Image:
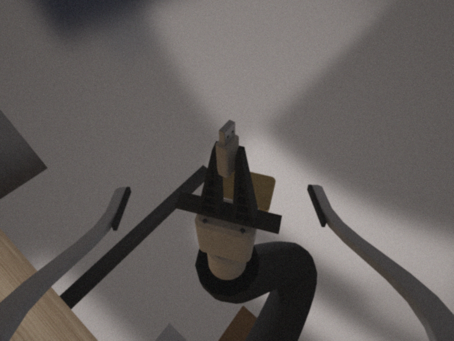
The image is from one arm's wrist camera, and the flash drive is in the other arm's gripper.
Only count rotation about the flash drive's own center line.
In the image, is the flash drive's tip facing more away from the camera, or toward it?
toward
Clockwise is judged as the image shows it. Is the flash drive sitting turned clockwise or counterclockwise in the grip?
clockwise
